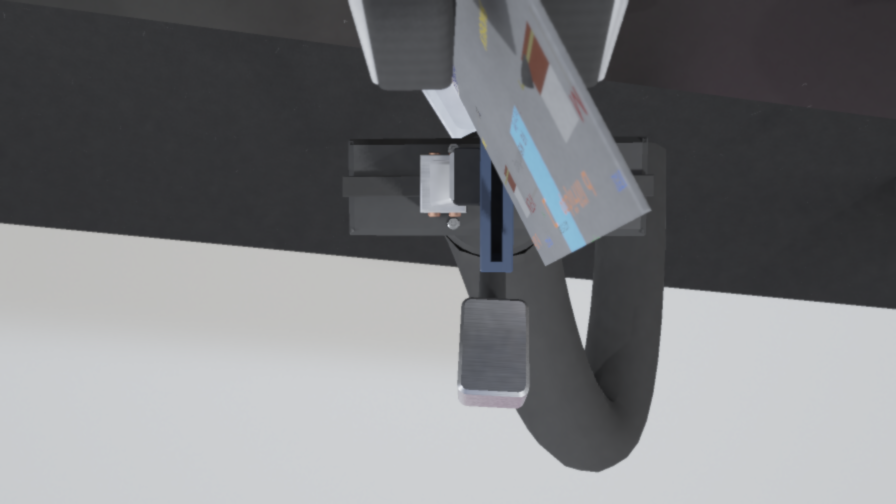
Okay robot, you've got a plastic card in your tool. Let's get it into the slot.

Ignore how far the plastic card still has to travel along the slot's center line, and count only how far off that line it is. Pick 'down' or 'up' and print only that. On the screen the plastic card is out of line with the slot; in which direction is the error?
down

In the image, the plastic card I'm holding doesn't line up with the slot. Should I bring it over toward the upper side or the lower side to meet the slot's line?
upper

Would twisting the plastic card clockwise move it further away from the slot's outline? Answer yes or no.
No

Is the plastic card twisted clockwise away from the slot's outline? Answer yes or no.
No

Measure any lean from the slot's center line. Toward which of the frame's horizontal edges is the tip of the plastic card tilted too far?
Toward the bottom edge

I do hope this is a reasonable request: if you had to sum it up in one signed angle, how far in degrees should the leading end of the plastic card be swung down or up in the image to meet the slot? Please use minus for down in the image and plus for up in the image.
+8°
